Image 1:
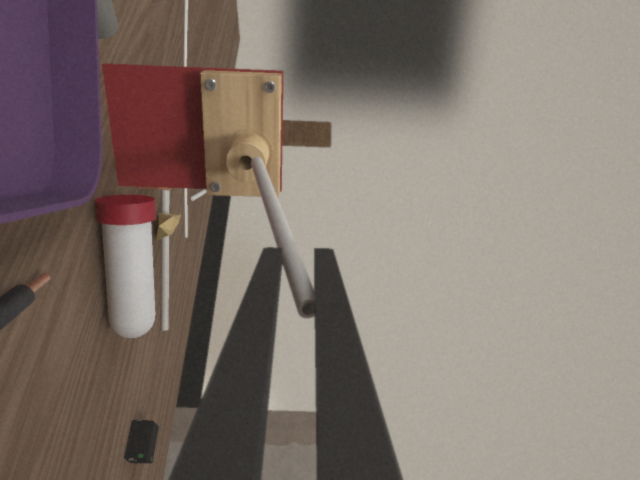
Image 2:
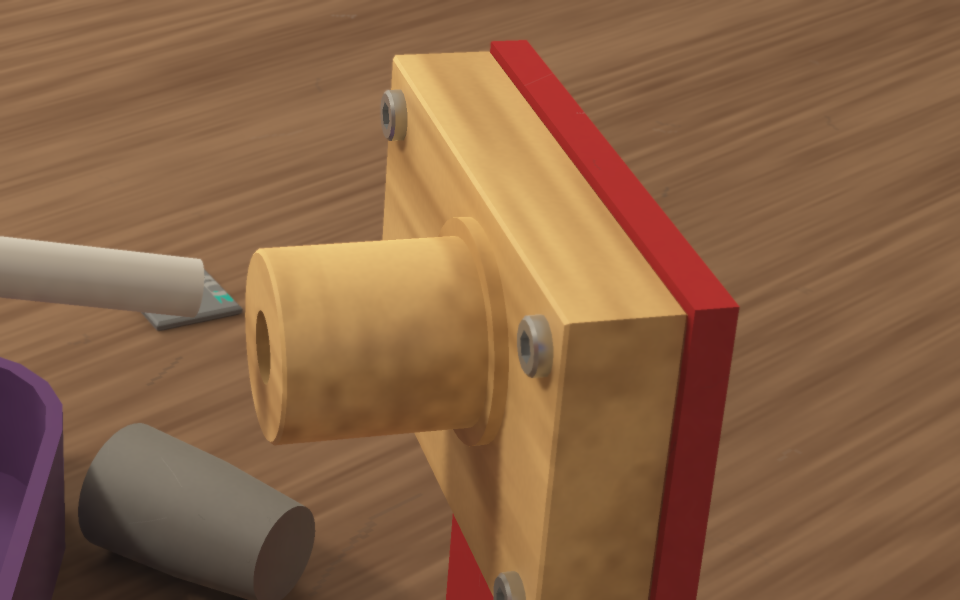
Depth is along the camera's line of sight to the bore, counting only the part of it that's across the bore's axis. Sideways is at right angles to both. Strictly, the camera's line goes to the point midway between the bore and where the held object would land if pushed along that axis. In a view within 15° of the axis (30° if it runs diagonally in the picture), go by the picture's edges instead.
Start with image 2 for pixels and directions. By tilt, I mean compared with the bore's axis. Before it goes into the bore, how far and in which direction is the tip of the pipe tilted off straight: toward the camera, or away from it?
5.8° away from the camera
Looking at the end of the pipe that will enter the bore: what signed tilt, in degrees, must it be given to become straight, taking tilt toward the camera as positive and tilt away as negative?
5.8°
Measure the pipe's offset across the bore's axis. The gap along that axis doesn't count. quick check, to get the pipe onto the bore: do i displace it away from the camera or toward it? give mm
away from the camera, 1.1 mm
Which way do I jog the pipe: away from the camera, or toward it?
away
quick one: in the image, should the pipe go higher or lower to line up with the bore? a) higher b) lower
b
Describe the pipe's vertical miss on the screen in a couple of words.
Too far up
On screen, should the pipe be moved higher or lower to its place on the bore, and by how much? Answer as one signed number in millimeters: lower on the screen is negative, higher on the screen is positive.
-6.7 mm
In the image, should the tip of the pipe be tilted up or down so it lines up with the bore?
up
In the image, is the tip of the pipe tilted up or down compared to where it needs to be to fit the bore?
down
